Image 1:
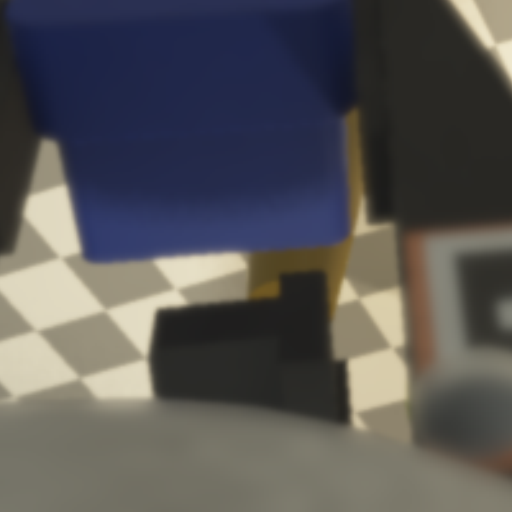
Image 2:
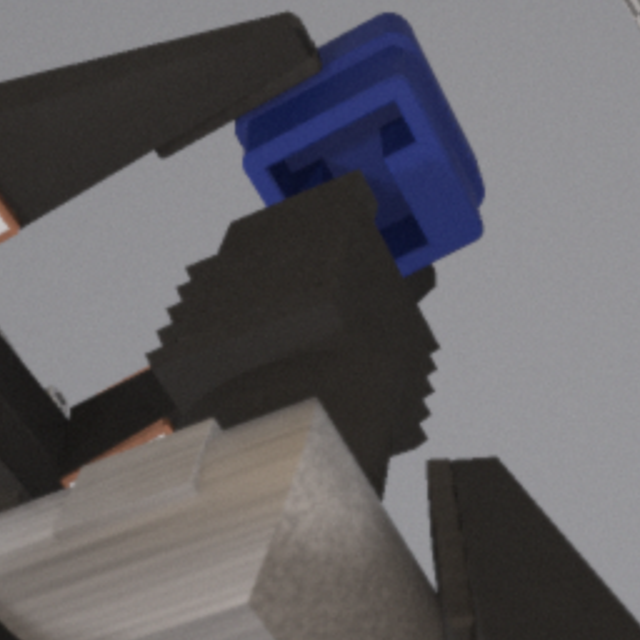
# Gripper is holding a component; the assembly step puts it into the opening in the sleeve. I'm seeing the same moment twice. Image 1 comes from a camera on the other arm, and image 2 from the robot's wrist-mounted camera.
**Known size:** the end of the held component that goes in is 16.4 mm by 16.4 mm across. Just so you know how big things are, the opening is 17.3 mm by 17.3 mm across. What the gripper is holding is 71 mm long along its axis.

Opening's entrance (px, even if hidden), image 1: (223, 179)
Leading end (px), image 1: (240, 319)
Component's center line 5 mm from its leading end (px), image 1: (245, 365)
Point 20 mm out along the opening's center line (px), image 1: (247, 343)
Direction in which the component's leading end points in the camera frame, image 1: [-0.02, -0.92, -0.38]
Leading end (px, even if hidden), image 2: (330, 255)
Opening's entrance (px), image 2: (366, 199)
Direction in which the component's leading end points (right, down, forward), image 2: [0.02, -0.65, 0.76]
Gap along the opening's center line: 0.0124 m
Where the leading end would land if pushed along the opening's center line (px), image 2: (329, 215)
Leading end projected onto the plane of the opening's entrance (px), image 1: (224, 211)

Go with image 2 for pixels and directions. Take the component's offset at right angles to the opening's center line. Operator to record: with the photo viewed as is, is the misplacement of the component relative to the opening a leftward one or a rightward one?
Leftward

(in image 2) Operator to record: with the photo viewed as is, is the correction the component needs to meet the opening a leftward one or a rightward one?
Rightward

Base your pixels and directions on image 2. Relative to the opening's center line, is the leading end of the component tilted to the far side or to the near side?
Near side

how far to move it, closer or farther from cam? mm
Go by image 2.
closer, 1.9 mm

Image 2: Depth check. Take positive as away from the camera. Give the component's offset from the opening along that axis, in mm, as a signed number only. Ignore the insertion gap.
+1.9

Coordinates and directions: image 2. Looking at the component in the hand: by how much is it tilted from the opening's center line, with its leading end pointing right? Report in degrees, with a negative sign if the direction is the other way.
8.3

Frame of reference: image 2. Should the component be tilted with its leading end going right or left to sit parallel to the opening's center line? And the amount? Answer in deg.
8.3° left

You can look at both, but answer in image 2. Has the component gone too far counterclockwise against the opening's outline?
No

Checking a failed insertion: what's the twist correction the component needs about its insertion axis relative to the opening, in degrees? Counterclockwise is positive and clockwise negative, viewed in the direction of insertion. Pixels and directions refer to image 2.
1.7°

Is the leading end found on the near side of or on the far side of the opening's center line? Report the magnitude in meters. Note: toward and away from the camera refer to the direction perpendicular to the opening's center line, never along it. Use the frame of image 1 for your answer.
0.0050 m to the near side

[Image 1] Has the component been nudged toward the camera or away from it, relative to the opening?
Toward it

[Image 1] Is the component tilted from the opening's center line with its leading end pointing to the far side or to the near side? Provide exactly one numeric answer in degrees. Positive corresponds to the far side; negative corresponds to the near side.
9.4
